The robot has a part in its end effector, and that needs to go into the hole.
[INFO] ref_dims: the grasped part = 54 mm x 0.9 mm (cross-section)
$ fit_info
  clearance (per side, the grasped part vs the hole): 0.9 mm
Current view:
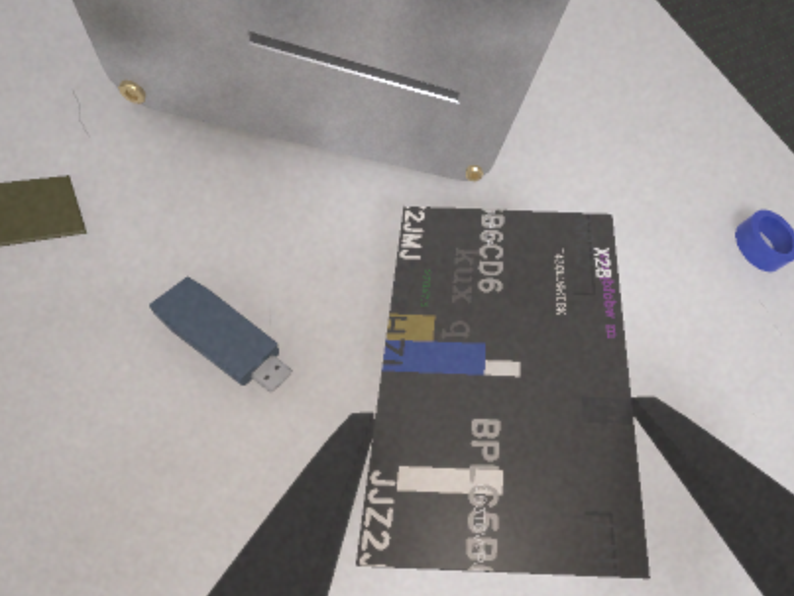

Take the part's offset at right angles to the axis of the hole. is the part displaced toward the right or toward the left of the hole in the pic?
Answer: toward the right

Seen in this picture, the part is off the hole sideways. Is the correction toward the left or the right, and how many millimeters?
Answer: Toward the left, 39.9 mm

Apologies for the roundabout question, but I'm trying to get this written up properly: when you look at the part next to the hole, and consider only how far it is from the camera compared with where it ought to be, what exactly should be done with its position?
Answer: Move it closer to the camera

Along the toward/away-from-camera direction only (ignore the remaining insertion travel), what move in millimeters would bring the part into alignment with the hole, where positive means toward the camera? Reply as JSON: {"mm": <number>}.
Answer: {"mm": 4.2}

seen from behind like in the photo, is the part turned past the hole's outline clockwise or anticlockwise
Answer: anticlockwise

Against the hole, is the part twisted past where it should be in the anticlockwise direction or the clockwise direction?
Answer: anticlockwise

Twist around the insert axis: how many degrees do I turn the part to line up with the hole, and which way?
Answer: 17°, clockwise

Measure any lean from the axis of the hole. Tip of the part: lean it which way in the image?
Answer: Left

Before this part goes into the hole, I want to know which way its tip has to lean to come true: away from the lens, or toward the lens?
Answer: Toward the lens
